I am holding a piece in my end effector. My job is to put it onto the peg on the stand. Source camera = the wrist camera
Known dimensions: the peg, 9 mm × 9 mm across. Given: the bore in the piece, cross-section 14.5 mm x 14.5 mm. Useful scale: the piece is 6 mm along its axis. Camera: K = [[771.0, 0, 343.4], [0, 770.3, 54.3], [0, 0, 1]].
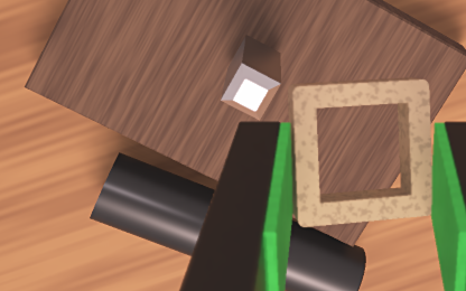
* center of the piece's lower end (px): x=355, y=146
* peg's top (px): x=250, y=95
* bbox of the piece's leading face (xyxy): [287, 76, 421, 217]
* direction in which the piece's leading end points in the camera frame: [-0.20, -0.03, 0.98]
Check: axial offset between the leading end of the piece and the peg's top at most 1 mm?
no
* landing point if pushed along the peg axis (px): x=340, y=85
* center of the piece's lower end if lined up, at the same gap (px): x=243, y=158
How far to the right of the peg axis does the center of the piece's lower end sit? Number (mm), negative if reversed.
18.1
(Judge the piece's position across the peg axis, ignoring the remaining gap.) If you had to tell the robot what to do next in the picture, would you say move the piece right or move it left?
I'd say move it left.
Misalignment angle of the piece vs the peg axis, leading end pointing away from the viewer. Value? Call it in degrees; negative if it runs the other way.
13
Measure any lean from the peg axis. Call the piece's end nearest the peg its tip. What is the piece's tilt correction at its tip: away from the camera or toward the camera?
The tip needs 13° toward the camera.
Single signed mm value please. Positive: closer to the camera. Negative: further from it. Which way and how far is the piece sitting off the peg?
0.7
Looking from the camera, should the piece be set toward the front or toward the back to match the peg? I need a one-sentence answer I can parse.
It should be set toward the back.
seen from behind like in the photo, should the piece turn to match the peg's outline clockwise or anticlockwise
clockwise
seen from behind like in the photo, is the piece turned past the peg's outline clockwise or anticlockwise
anticlockwise
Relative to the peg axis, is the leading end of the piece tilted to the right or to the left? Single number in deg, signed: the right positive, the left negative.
-8
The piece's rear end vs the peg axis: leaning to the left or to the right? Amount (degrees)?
right, 8 degrees
